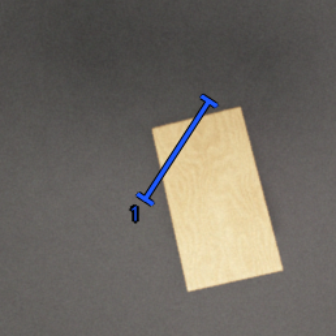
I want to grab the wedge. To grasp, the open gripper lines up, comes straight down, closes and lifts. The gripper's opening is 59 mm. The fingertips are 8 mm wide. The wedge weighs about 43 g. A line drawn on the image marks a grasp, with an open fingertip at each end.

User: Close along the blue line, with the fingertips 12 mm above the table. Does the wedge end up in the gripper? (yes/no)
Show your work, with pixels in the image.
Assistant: Open fingertips: (145, 199) and (209, 101)
Way in: clear.
The fingers overlap it by 4 mm from their tips.
They meet a corner or a slope.
That's too steep for friction to hold.
Answer: no
